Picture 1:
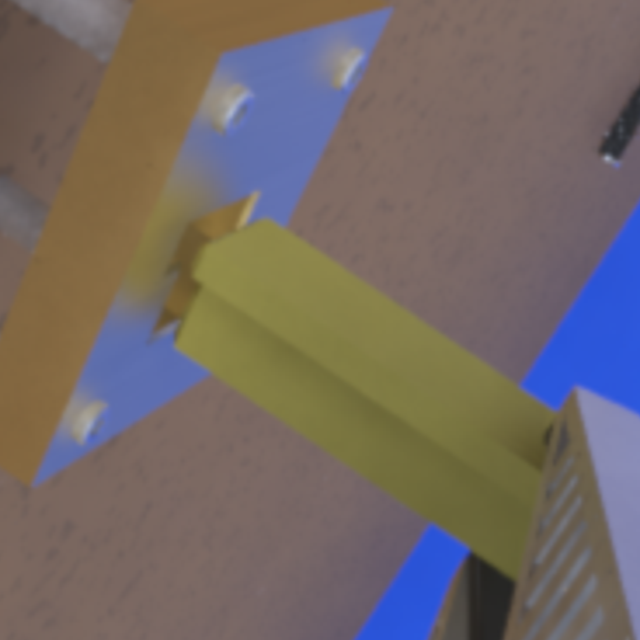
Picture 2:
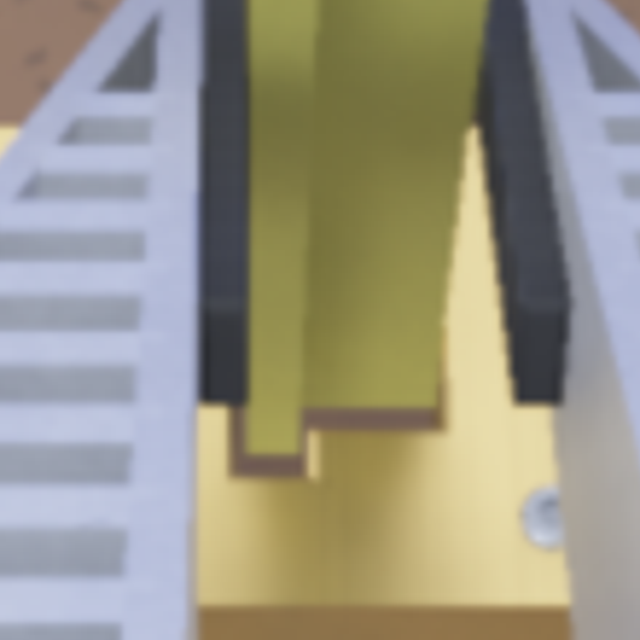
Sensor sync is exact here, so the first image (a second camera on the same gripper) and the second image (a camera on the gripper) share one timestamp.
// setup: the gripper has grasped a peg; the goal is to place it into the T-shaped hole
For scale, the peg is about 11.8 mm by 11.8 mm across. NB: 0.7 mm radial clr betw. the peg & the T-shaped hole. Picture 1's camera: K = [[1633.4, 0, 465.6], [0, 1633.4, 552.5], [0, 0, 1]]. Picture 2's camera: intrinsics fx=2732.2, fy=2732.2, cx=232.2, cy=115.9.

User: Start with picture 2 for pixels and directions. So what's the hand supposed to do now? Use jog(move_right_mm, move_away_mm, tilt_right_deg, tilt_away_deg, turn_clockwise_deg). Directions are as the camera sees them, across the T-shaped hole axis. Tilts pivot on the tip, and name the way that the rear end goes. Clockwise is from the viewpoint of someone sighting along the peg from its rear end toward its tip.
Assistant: jog(0.0, 0.4, 0, 0, 0)
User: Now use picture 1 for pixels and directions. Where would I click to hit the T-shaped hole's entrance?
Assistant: (195, 271)
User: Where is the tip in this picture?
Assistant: (205, 281)
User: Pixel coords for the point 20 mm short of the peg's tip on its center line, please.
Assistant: (389, 406)
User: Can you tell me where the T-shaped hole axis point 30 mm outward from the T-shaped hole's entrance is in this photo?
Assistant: (472, 460)
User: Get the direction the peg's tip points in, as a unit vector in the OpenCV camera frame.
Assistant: [-0.82, -0.56, 0.06]
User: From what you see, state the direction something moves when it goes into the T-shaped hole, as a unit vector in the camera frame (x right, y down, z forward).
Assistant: [-0.82, -0.56, 0.06]
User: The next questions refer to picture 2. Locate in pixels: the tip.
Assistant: (339, 375)
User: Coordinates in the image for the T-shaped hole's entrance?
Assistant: (338, 379)
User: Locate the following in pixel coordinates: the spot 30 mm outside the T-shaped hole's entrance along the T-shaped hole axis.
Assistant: (355, 119)
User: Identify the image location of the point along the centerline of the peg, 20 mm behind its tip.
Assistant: (350, 208)
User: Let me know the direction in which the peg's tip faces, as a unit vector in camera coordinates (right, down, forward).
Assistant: [0.00, 0.56, 0.83]
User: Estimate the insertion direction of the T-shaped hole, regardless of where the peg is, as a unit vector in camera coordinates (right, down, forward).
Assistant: [0.00, 0.56, 0.83]
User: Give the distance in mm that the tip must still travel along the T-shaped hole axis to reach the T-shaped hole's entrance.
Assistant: 1 mm
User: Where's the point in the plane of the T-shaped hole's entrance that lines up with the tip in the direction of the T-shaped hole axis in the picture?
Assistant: (338, 384)
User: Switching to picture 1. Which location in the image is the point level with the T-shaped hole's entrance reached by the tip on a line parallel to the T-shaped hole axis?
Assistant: (193, 272)
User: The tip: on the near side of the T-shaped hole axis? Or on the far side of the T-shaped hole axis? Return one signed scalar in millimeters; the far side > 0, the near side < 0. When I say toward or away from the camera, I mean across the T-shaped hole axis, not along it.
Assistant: 0
